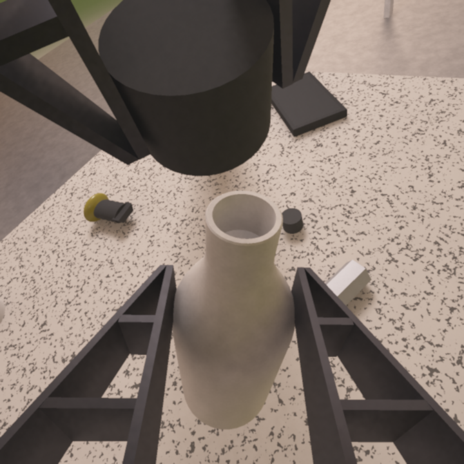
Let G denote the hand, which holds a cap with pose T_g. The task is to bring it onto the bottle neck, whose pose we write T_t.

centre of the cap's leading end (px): (205, 122)
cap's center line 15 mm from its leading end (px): (184, 28)
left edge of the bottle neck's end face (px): (205, 212)
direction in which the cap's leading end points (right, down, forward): [0.08, 0.39, 0.92]
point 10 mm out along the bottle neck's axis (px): (249, 171)
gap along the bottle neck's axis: 16.9 mm
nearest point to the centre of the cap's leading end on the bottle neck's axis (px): (253, 133)
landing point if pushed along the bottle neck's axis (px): (206, 203)

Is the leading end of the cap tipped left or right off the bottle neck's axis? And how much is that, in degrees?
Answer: right, 7.3 degrees

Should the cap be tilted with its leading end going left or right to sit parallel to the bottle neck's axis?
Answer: left

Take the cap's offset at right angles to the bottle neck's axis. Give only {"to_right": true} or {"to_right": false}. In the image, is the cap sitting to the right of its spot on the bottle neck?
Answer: {"to_right": false}

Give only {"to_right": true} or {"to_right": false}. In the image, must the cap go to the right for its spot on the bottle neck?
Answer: {"to_right": true}

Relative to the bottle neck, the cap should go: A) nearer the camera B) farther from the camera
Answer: A

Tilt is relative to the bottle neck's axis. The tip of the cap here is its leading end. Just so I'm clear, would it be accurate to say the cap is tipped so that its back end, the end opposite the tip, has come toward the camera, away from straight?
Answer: Yes

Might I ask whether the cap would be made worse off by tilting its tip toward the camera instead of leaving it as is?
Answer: No
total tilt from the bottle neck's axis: 21.1 degrees
